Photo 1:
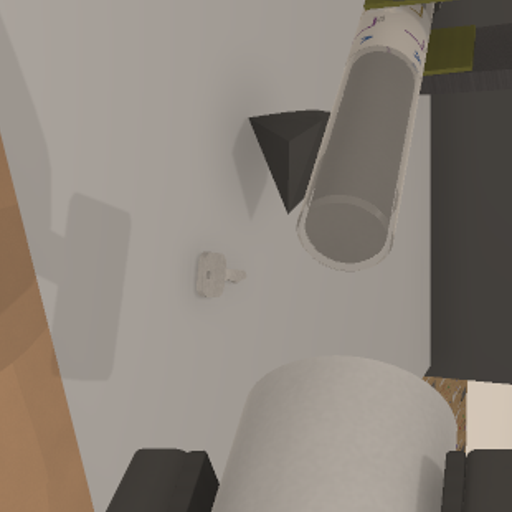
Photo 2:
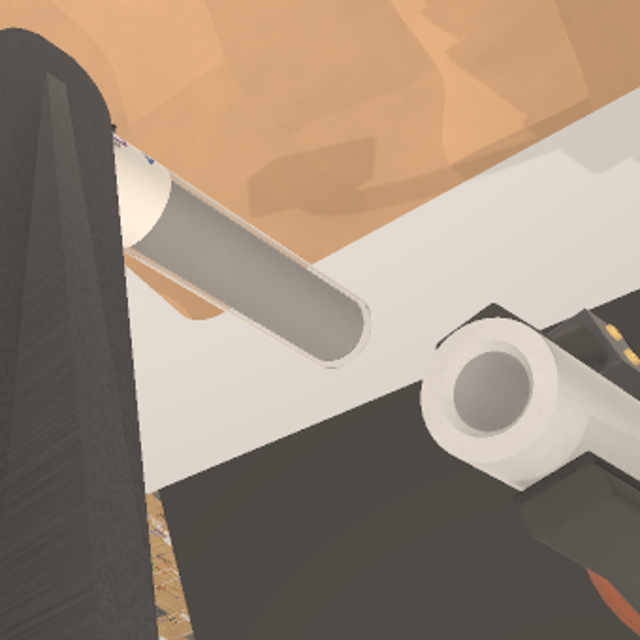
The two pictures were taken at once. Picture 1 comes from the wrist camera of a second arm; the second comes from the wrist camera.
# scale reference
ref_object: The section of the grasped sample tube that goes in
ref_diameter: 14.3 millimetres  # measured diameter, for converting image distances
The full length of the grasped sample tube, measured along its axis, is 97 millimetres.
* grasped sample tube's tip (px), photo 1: (344, 238)
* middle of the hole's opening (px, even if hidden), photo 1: (351, 427)
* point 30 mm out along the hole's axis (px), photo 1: (380, 274)
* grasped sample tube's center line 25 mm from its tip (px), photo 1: (366, 147)
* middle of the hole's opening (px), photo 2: (485, 387)
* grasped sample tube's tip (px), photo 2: (341, 332)
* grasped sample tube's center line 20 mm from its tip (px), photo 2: (263, 284)
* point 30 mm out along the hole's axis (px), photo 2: (380, 324)
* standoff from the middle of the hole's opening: 29.4 mm
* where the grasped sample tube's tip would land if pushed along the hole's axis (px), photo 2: (442, 391)
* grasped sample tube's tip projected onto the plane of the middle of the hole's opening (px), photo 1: (307, 388)
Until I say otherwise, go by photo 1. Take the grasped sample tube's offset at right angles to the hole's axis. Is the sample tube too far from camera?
No
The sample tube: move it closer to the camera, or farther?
Farther
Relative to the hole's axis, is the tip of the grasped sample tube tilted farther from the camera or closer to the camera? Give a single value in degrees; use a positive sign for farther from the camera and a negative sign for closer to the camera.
-2
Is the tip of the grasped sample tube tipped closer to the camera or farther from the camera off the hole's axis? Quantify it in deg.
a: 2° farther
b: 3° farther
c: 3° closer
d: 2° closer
d
